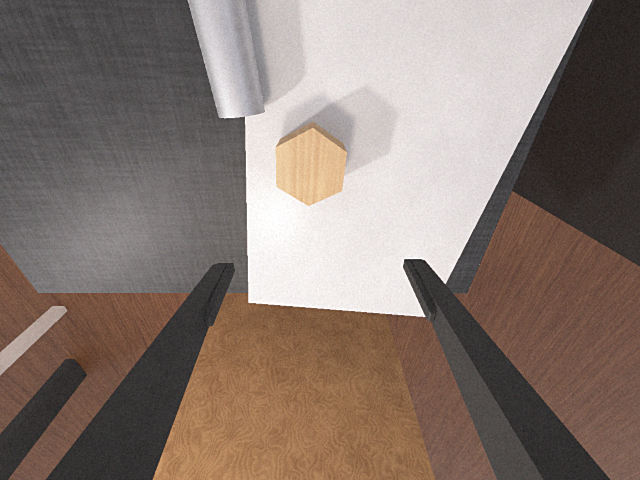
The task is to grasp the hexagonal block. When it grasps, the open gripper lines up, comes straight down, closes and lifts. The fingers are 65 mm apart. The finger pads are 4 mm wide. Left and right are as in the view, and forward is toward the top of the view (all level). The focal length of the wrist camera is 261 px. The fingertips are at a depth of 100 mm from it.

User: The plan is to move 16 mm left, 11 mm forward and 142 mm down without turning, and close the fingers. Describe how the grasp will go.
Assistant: A finger hits the hexagonal block on the way in.

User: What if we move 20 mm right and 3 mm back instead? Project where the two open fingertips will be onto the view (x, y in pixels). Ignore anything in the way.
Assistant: [287, 272] and [452, 268]

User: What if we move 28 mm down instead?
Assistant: [249, 229] and [386, 227]

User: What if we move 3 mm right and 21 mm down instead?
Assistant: [252, 237] and [395, 234]

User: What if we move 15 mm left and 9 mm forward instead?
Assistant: [188, 247] and [366, 243]
